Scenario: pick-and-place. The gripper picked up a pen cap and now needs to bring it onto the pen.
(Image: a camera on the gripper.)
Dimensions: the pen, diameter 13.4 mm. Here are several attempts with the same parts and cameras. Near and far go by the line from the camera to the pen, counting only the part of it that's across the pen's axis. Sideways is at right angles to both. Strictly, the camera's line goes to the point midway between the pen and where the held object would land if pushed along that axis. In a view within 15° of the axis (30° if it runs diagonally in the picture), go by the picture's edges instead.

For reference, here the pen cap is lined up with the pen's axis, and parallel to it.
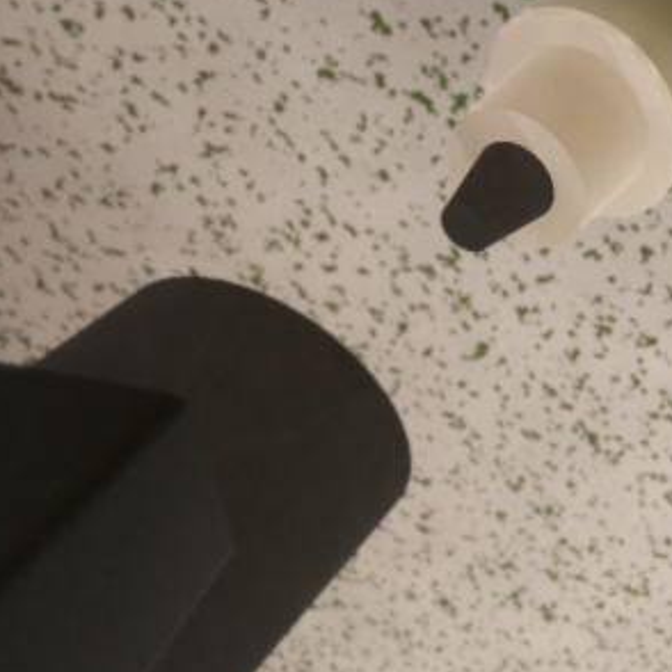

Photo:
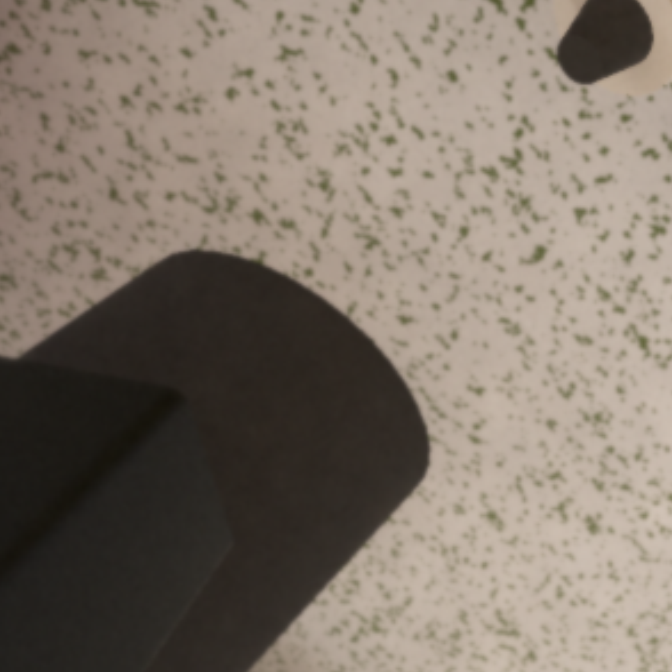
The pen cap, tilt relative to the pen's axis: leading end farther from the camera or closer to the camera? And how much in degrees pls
7° closer
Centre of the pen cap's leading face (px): [293, 384]

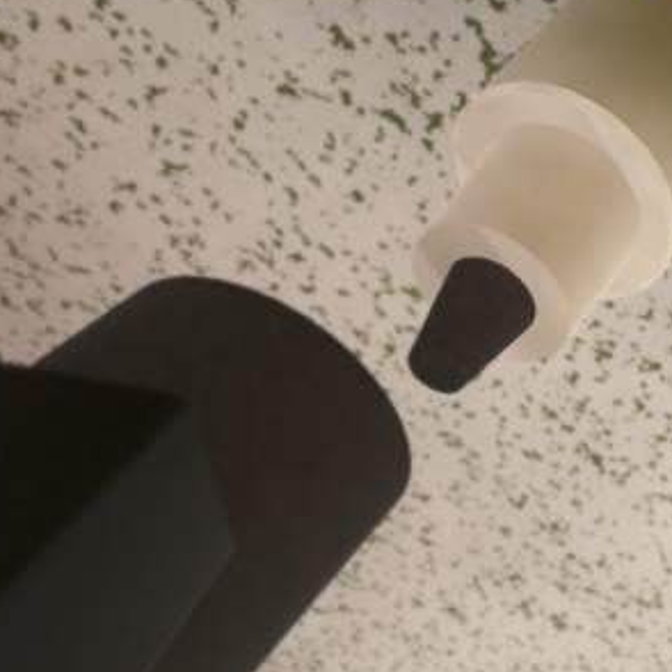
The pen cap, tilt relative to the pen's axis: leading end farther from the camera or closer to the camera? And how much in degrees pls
4° farther
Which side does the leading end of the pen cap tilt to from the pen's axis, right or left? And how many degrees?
4° right
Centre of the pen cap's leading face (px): [271, 407]

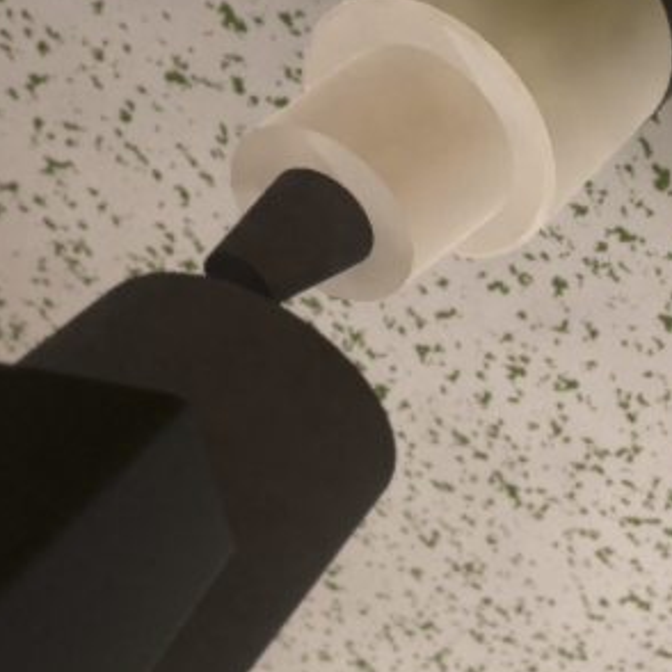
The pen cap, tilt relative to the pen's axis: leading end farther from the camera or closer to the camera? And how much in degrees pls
2° farther
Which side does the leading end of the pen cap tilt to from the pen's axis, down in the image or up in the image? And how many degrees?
2° up
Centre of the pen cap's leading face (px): [251, 403]

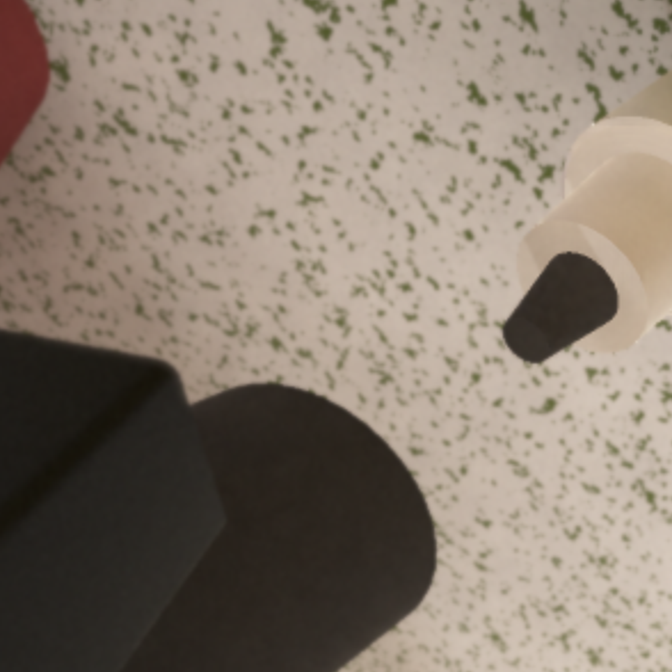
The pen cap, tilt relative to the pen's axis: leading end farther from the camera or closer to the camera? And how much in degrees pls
12° farther
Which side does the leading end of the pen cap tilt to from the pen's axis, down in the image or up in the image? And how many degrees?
8° down
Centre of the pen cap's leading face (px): [313, 512]

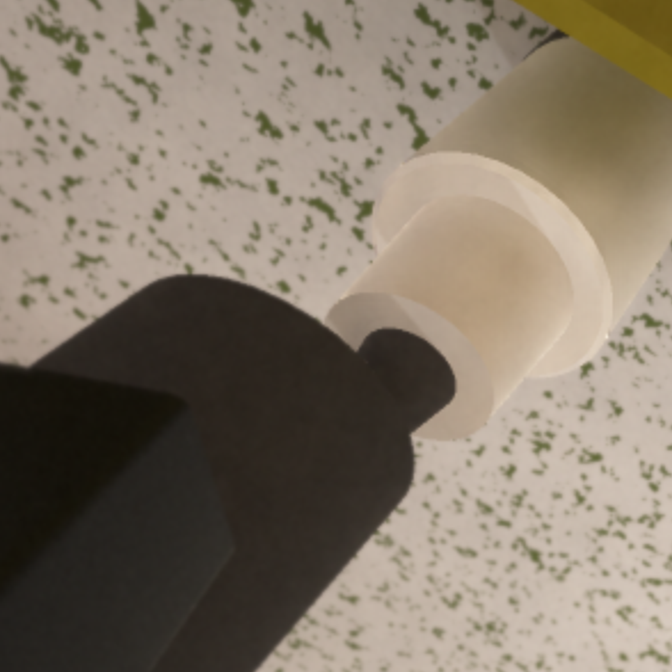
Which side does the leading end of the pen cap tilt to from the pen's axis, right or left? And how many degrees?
2° right
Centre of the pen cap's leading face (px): [275, 406]

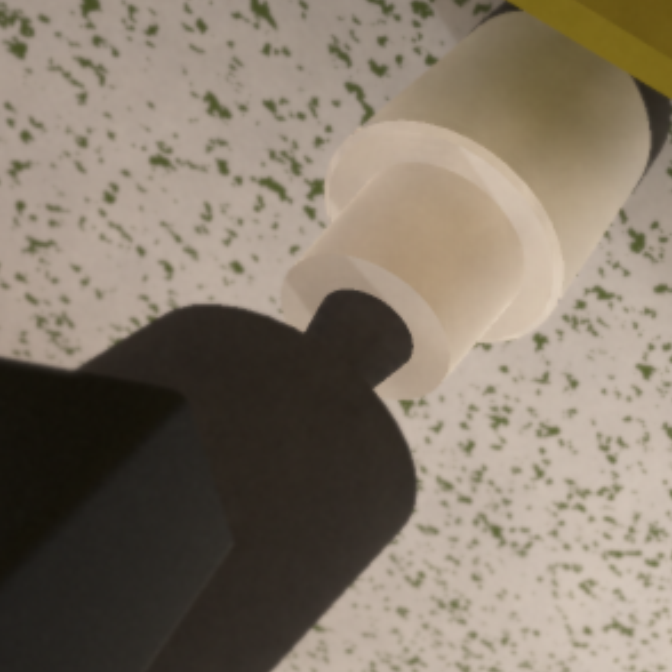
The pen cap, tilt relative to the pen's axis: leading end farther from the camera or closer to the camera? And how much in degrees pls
0°
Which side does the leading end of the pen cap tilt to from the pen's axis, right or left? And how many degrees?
6° right
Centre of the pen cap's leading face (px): [281, 435]

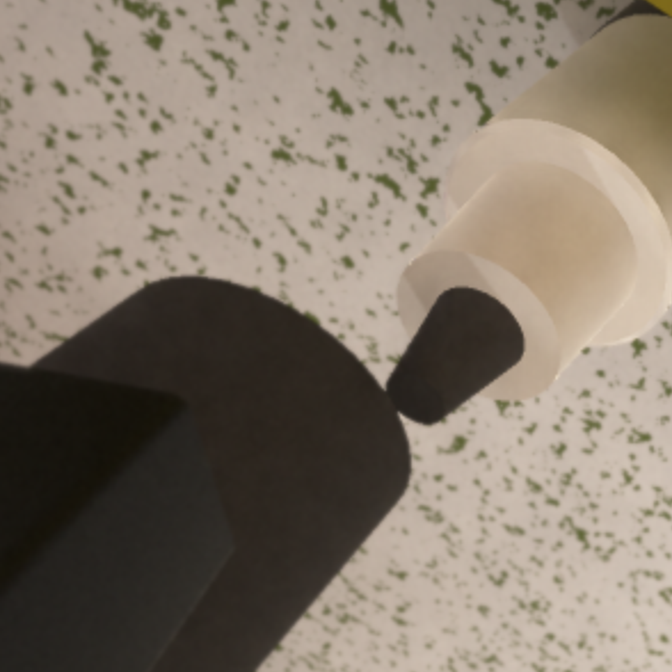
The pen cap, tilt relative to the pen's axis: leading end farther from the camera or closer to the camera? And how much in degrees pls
0°
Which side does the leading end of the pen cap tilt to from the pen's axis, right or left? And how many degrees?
0°
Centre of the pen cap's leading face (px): [271, 407]
